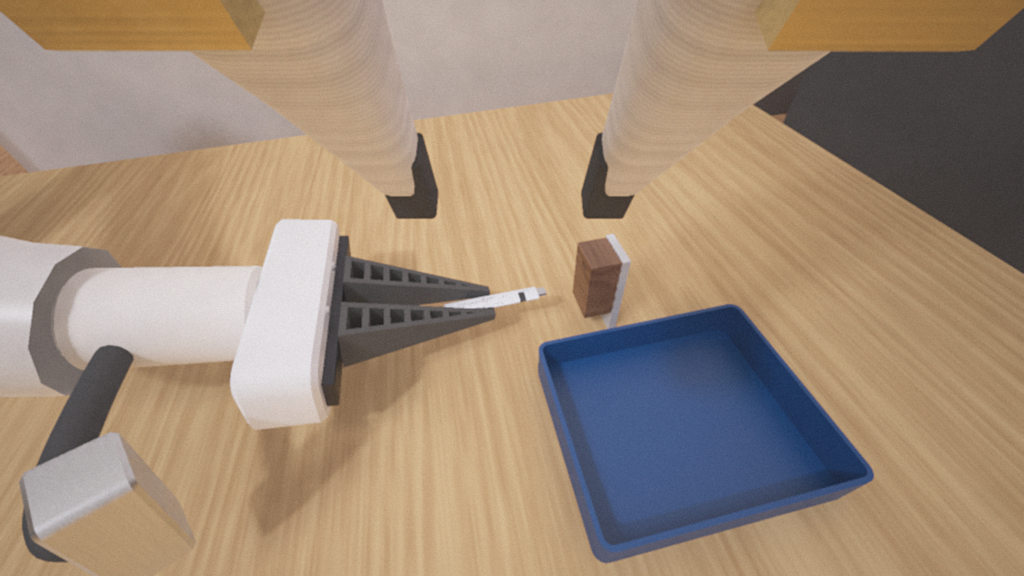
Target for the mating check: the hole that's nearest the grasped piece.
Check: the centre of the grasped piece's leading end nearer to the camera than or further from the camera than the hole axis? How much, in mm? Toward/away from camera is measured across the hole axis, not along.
Can't tell exactly from this view: probably between 3 mm nearer and 7 mm further. I'd look again from closer, or from another side.
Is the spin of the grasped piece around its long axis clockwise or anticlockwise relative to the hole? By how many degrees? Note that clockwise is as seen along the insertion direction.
Hard to tell from this view: probably between 12° clockwise and 34° anticlockwise. A closer look or another angle would help.
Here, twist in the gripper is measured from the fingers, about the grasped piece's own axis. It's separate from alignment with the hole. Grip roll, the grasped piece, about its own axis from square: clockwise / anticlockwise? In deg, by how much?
Unclear from this view: probably between 23° clockwise and 23° anticlockwise. I'd look again from closer, or from another side.
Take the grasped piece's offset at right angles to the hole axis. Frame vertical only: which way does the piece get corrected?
Toward the bottom
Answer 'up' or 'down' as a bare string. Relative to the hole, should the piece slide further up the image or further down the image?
down
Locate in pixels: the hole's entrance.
x=581, y=288
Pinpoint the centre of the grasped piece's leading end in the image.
x=545, y=290
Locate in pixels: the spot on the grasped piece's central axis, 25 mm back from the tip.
x=507, y=298
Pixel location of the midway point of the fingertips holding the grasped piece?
x=491, y=302
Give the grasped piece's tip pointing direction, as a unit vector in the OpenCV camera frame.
[0.97, -0.19, 0.12]
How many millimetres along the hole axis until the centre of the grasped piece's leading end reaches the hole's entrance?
23 mm
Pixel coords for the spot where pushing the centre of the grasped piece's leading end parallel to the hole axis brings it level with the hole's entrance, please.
x=579, y=284
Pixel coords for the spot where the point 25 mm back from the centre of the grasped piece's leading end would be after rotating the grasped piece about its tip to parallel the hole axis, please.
x=507, y=298
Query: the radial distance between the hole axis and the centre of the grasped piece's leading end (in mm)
4 mm
